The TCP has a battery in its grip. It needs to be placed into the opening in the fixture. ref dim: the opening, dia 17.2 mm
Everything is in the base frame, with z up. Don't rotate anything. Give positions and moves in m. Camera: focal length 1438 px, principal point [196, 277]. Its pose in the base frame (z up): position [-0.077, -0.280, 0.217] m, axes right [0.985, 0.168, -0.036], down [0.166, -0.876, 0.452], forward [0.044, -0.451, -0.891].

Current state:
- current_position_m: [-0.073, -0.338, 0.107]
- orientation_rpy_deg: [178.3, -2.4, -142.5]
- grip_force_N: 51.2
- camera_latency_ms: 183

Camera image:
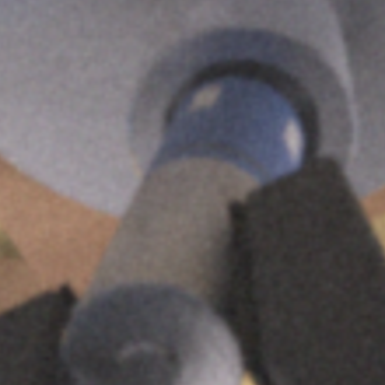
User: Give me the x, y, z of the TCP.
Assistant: [-0.073, -0.338, 0.107]
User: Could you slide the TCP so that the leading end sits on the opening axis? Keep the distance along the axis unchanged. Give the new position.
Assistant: [-0.073, -0.338, 0.107]
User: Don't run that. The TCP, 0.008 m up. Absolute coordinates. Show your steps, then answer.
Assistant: Now at [-0.073, -0.338, 0.107]
Move by [0.000, 0.000, 0.008]
x: -0.073 + 0.000 = -0.073
y: -0.338 + 0.000 = -0.338
z: 0.107 + 0.008 = 0.115
Final answer: [-0.073, -0.338, 0.115]
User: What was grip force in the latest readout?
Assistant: 51.2 N
